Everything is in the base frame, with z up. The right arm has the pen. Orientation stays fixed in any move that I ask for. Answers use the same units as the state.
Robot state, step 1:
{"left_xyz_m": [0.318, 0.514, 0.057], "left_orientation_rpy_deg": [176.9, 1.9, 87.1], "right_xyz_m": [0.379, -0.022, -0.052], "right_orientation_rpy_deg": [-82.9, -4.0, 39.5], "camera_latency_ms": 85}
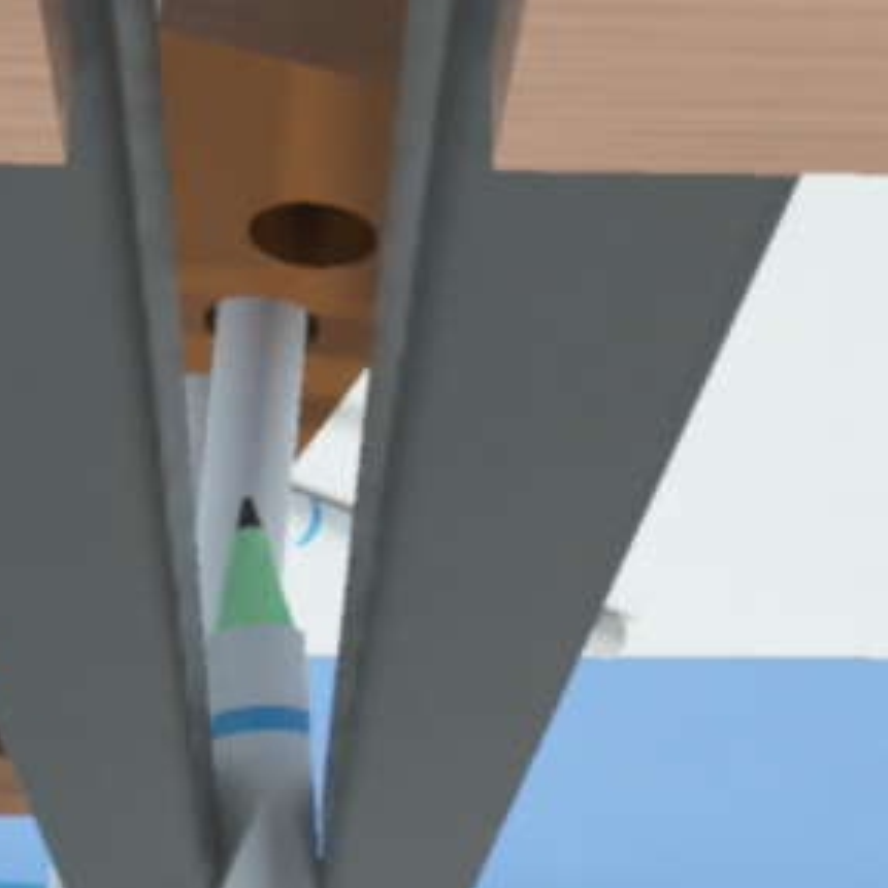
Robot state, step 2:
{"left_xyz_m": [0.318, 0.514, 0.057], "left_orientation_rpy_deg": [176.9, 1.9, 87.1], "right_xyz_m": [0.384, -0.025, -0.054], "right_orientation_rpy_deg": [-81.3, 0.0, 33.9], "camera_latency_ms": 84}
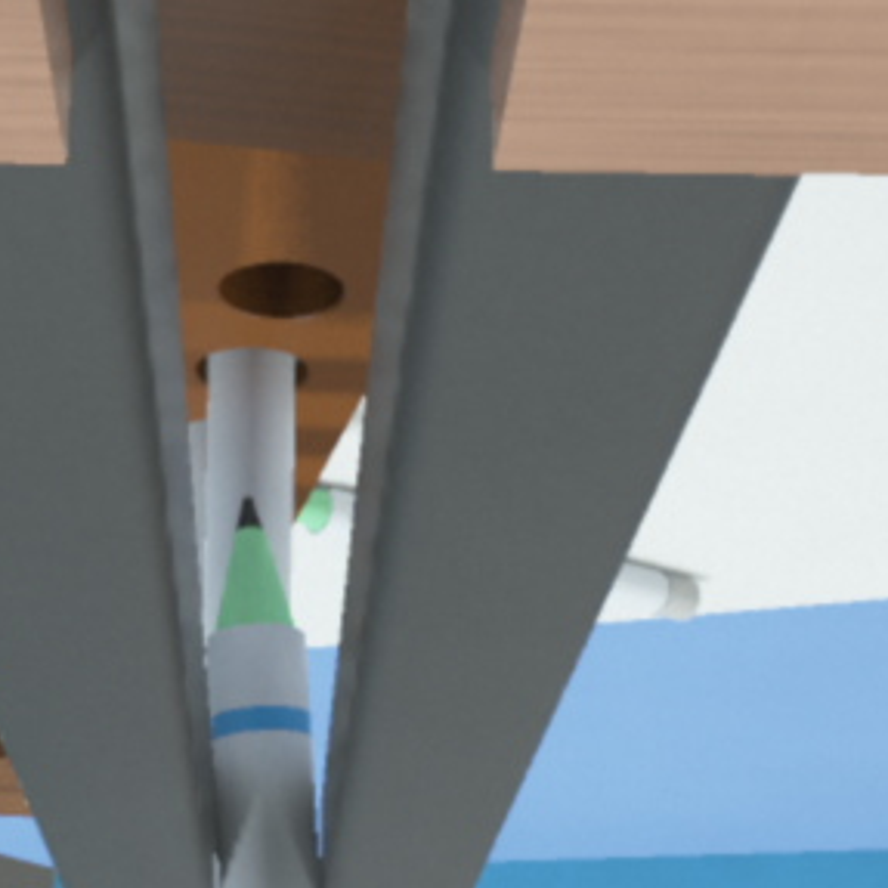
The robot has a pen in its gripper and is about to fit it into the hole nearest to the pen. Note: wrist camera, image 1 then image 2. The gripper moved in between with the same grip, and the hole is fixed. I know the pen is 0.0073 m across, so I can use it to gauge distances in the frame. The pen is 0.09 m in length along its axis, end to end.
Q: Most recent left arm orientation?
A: [176.9, 1.9, 87.1]

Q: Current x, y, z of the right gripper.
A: [0.384, -0.025, -0.054]

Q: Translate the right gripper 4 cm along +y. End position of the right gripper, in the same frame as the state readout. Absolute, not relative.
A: [0.384, 0.015, -0.054]
